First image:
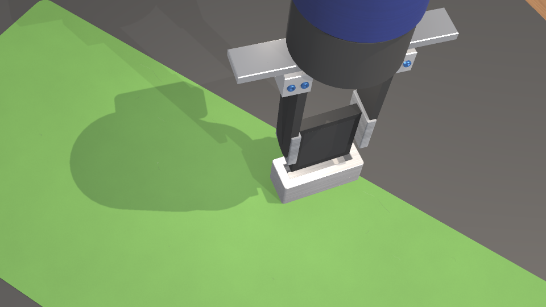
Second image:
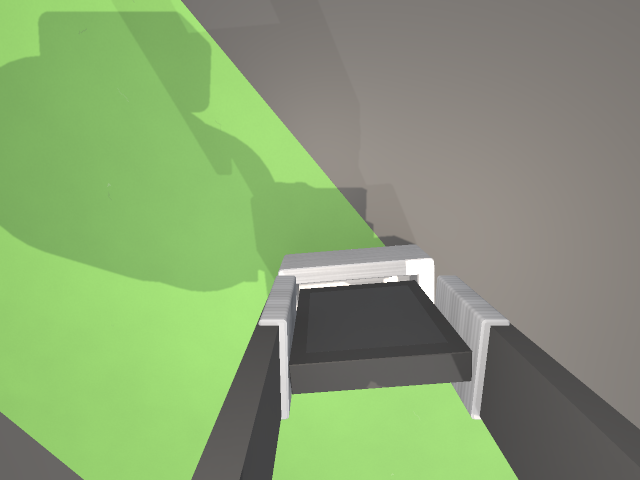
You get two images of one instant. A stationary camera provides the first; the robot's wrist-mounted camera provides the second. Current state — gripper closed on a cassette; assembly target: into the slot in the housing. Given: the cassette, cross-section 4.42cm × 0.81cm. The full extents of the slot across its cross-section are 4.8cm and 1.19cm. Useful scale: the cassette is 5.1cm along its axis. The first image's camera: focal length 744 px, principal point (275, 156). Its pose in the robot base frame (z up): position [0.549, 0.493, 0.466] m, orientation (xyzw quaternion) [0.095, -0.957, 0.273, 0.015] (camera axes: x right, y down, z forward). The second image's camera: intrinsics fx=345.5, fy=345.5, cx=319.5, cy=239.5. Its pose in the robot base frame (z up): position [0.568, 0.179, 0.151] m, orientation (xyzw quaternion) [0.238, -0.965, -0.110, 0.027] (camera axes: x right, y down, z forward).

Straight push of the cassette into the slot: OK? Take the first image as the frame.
Yes. It's lined up and straight, so guide it straight in.
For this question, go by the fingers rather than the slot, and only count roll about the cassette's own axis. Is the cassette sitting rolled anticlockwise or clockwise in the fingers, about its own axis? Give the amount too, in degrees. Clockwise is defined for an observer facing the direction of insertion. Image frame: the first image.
Anticlockwise, 4.7°
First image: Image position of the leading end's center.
(318, 158)
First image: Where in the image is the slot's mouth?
(318, 161)
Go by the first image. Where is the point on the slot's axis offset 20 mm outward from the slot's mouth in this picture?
(322, 146)
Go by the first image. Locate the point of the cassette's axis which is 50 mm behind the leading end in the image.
(328, 117)
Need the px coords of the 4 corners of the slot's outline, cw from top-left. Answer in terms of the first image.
(283, 164), (345, 145), (352, 158), (290, 178)
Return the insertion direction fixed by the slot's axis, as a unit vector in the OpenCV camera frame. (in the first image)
[-0.08, 0.52, 0.85]
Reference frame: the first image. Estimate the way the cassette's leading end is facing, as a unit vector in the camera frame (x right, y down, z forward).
[-0.08, 0.52, 0.85]
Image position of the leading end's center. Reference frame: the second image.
(357, 294)
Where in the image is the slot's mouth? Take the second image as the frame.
(357, 294)
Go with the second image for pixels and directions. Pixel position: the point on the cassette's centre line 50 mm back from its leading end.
(380, 371)
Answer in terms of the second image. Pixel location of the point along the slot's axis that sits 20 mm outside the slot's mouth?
(363, 316)
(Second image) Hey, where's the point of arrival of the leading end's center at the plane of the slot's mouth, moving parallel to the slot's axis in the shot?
(357, 291)
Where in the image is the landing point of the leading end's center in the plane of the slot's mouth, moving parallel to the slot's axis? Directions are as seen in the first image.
(317, 160)
